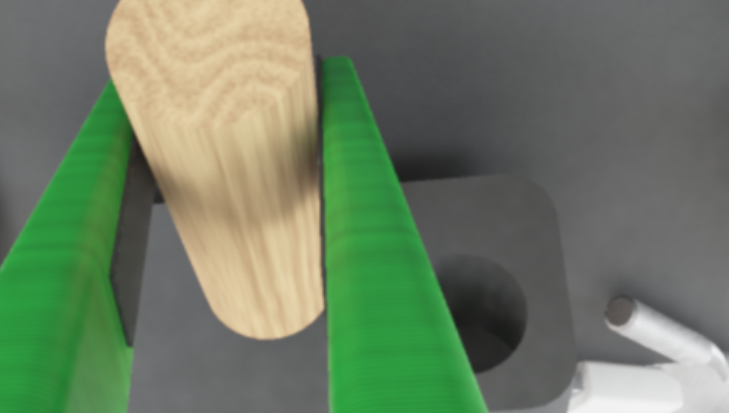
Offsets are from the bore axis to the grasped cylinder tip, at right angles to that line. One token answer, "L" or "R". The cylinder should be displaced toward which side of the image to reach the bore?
R
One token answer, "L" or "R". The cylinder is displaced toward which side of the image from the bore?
L
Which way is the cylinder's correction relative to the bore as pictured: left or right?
Right
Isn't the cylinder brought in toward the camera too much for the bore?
No
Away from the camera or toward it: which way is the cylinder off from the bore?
away
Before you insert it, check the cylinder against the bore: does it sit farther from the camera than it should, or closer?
Farther
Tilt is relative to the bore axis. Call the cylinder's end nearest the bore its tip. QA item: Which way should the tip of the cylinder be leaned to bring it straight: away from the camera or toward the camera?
The tip should be leaned 5° toward the camera.
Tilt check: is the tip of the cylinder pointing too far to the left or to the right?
left
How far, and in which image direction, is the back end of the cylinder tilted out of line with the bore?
4° to the right
